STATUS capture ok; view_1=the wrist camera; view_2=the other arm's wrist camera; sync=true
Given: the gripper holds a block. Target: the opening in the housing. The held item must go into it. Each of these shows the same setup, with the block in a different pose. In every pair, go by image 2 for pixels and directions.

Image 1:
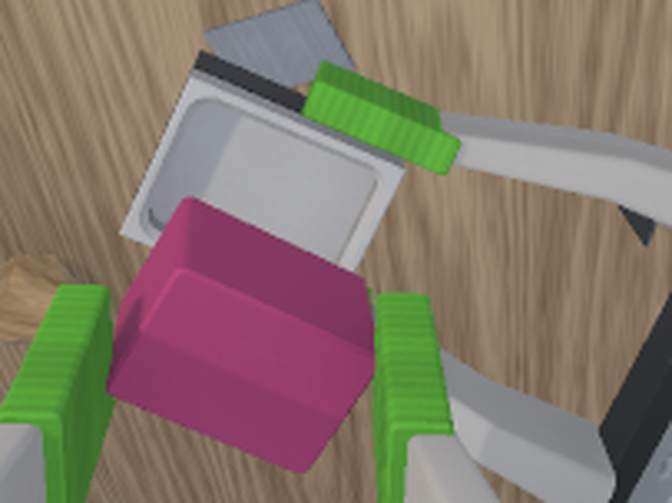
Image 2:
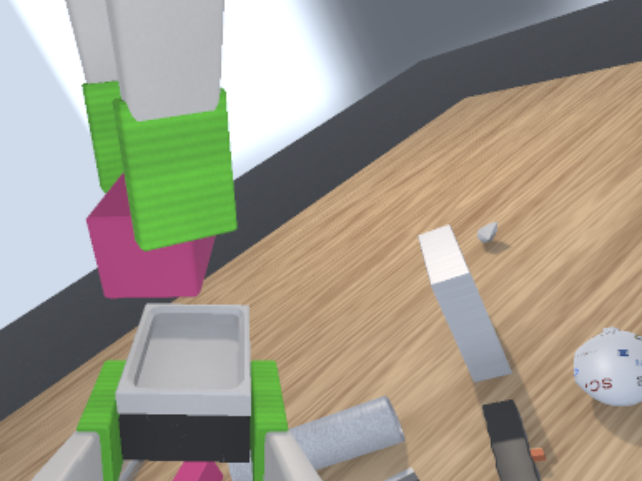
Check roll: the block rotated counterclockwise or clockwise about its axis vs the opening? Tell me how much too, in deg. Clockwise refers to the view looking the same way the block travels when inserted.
clockwise, 5 degrees

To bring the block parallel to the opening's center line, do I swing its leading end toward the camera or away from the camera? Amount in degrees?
toward, 4 degrees

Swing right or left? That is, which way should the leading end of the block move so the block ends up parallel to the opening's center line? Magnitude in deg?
left, 6 degrees

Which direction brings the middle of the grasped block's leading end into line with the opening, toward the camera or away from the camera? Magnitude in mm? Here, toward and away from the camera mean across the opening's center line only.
toward, 0.8 mm

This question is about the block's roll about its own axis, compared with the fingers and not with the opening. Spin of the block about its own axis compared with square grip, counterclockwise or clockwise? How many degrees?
clockwise, 29 degrees

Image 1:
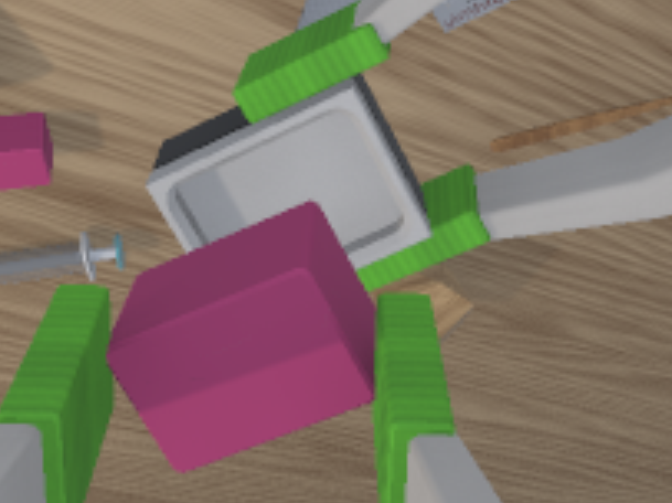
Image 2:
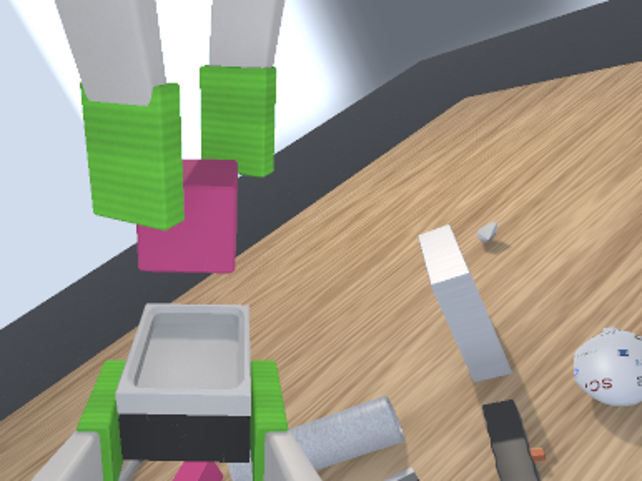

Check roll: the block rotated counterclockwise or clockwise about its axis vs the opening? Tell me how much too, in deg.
0 degrees

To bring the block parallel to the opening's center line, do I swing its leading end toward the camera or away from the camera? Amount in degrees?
away, 3 degrees

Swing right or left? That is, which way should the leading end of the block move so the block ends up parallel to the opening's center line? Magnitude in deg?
right, 1 degree

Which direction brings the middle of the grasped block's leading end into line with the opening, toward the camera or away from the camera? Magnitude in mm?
toward, 4.6 mm

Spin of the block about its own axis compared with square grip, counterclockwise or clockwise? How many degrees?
counterclockwise, 28 degrees

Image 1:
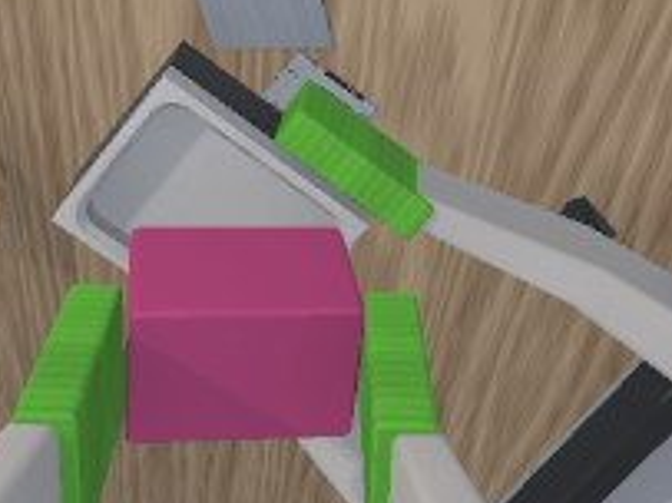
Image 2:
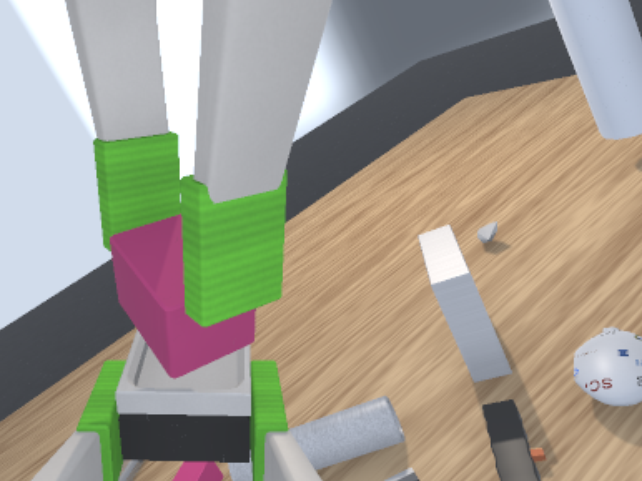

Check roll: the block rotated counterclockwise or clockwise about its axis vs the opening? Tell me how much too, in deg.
counterclockwise, 33 degrees

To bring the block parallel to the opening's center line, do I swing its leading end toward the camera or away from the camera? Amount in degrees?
toward, 11 degrees

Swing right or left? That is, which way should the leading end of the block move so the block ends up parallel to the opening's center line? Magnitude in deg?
left, 1 degree

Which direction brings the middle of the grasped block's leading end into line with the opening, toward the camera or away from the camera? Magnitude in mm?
away, 6.9 mm

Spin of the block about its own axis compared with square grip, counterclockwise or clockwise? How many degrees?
clockwise, 4 degrees

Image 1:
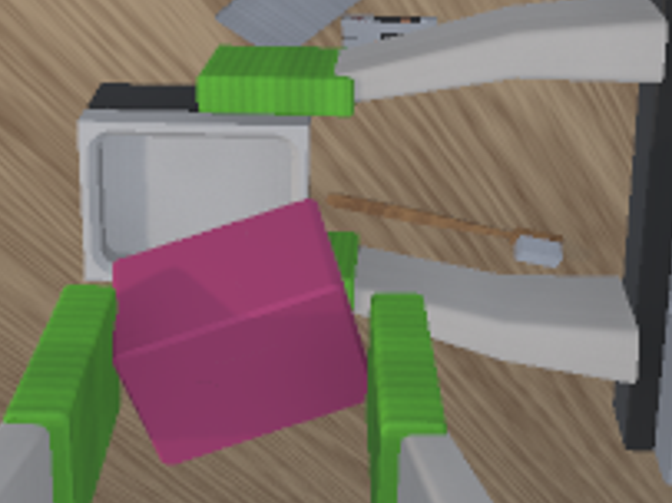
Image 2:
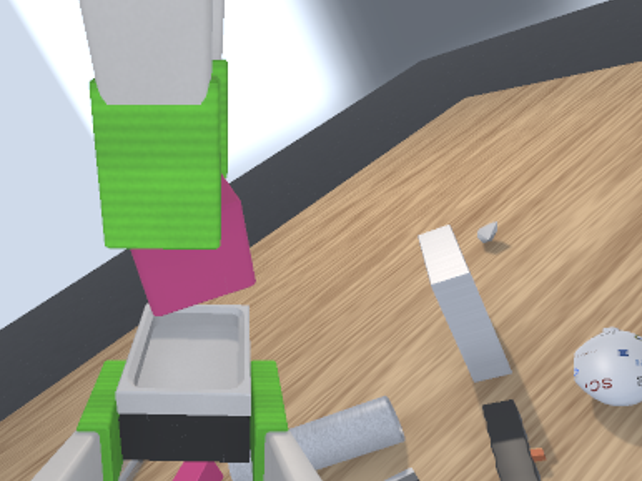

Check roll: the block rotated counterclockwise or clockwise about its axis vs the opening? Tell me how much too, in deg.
counterclockwise, 17 degrees

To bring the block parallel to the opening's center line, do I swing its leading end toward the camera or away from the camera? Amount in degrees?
toward, 10 degrees

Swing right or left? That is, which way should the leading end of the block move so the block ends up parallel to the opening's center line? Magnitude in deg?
left, 11 degrees

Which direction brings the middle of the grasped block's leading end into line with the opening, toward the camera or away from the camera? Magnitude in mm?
away, 10.2 mm

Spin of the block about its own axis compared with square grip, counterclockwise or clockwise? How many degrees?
counterclockwise, 16 degrees

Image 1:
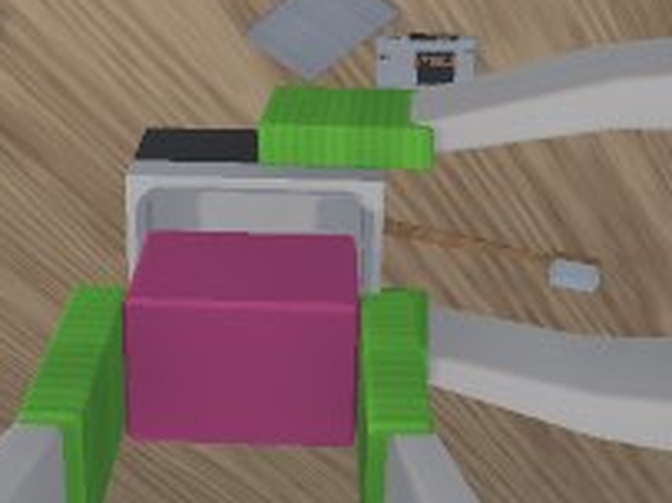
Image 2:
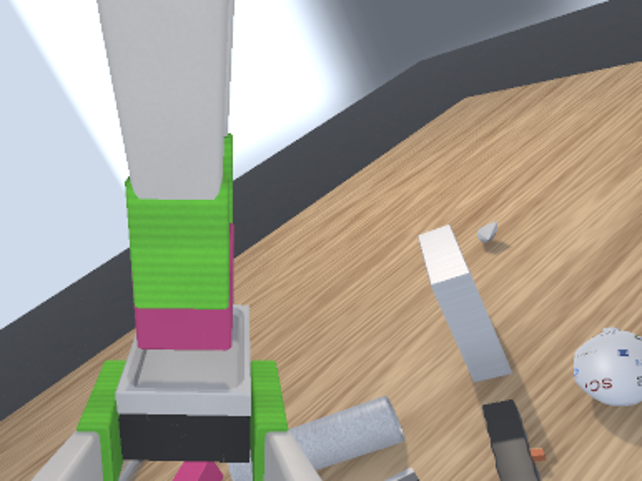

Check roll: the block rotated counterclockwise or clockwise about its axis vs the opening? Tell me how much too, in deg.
0 degrees

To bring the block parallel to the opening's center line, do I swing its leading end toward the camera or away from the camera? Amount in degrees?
0 degrees

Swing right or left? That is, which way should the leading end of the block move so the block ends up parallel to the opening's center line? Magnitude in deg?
0 degrees

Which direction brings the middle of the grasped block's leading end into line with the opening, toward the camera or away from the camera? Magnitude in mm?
0.0 mm

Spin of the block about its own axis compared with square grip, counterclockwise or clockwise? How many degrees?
0 degrees

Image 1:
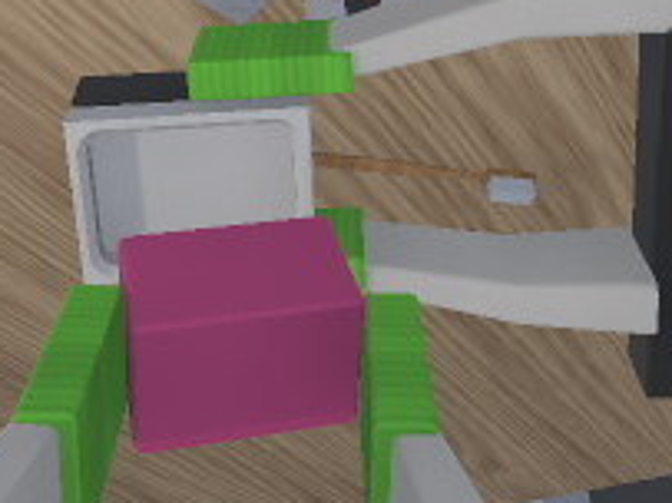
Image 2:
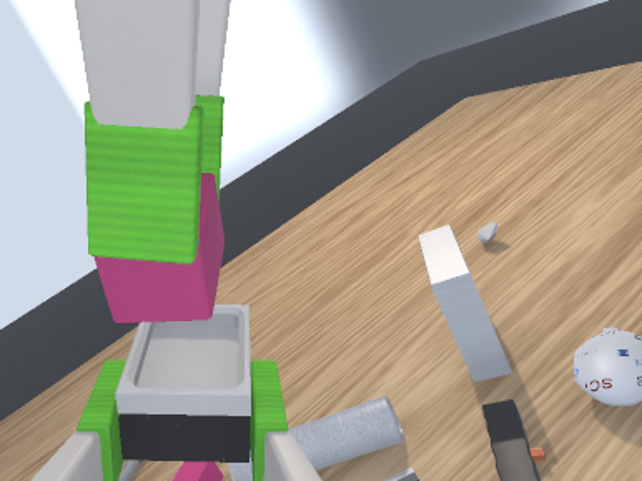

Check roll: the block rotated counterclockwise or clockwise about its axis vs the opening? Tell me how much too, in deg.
clockwise, 4 degrees

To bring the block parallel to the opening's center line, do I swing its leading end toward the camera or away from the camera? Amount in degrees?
toward, 9 degrees

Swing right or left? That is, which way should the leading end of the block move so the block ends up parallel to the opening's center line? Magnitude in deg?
left, 8 degrees

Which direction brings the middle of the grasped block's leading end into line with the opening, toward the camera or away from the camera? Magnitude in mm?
away, 5.0 mm

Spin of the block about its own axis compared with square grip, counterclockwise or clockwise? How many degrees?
clockwise, 2 degrees
